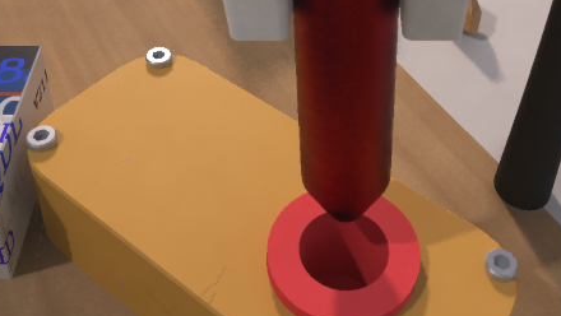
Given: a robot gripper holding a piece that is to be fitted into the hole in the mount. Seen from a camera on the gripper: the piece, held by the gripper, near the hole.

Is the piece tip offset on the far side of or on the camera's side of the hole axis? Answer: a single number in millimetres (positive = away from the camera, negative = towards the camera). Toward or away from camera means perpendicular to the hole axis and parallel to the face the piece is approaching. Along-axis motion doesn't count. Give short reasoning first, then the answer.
Leading end at [345, 206], hole at [344, 248]
Gap along the axis ≈ 4.6 mm
Pushed straight in, it lands at [343, 223]
Its miss has a component of 25.1 px away from the camera
Scale that way ≈ 4.87 px/mm
Offset = 25.1 / 4.87 = 5.2 mm
=> 5.2
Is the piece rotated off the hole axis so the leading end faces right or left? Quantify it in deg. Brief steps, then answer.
Leading end at [345, 206]
30 mm back along its center line: [345, 81]
If it were straight, that would be at [360, 82]
The difference has a component of 15.0 px left
At about 6.45 px/mm, that's 15.0 / 6.45 = 2.3 mm
Its tail end leans asin(2.3 / 30) = 4° that way, so its leading end points right
=> Right, 4°
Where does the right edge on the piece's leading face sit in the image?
[364, 208]
